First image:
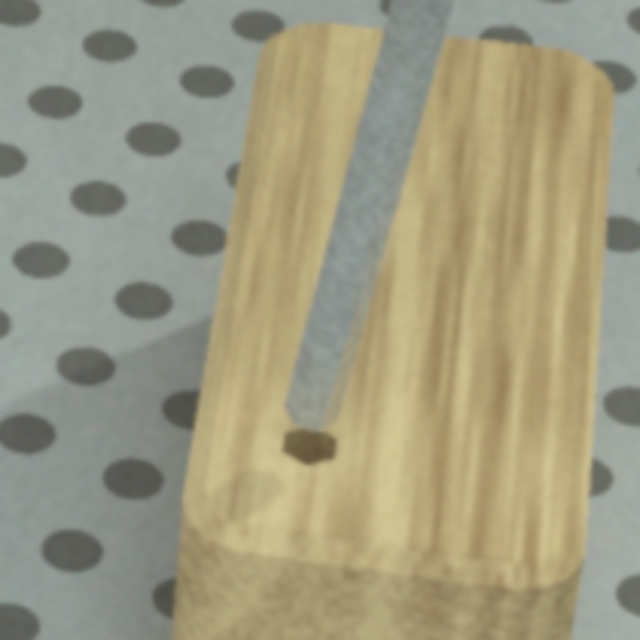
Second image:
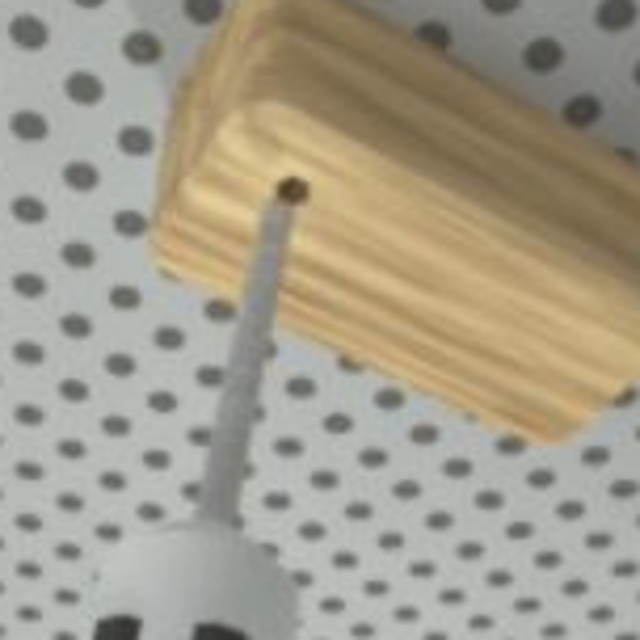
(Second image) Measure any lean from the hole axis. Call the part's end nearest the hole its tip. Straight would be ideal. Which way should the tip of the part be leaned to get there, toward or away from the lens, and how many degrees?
Away from the lens, 5°
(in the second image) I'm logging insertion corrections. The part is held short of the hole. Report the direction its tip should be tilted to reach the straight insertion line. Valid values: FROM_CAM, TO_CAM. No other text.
FROM_CAM
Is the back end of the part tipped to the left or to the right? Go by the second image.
left
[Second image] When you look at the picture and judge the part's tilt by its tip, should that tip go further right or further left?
The tip should go further left.
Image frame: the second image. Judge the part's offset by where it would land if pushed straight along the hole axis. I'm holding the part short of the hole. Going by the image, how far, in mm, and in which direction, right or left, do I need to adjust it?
1 mm, right
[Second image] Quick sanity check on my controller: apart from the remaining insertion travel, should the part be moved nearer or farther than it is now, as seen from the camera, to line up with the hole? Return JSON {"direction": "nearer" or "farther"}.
{"direction": "farther"}
